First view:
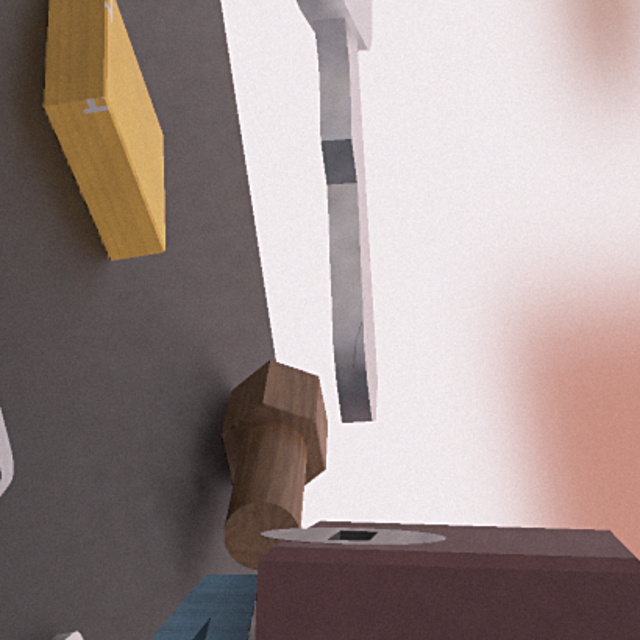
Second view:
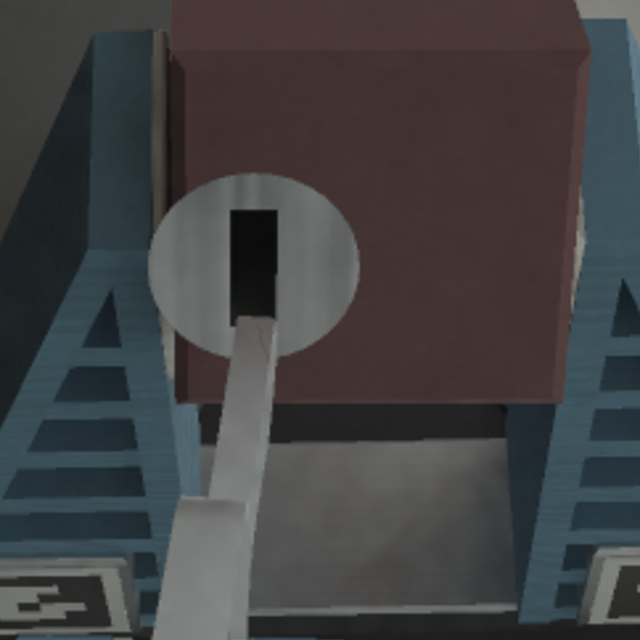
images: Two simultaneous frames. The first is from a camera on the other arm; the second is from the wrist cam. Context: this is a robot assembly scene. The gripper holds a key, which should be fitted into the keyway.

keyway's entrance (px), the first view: (353, 536)
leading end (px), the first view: (359, 421)
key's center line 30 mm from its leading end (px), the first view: (335, 23)
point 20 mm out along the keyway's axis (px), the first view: (362, 272)
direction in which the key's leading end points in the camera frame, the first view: [0.06, 1.00, -0.01]
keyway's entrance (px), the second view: (253, 268)
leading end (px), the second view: (258, 346)
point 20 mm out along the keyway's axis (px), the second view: (257, 432)
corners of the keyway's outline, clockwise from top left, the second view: (230, 209), (277, 208), (276, 326), (230, 326)
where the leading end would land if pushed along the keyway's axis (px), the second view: (256, 280)
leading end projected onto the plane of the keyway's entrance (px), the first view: (355, 537)

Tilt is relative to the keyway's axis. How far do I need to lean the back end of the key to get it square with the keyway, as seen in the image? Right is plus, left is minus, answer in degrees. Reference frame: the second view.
5°

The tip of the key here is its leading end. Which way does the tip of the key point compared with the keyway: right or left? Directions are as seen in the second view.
Right

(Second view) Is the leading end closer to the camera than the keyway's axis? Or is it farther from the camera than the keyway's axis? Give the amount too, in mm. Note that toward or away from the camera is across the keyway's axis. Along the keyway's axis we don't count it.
farther, 1 mm

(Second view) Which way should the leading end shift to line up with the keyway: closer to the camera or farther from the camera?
closer

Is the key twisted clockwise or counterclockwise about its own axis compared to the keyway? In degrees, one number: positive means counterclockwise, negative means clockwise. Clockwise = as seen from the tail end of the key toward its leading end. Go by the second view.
-1

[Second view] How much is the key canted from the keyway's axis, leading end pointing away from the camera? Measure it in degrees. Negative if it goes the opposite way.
-1

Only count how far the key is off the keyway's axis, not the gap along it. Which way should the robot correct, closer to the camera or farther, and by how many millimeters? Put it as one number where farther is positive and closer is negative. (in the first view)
+1 mm

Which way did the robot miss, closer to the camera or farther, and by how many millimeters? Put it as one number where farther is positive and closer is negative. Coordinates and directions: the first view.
-1 mm
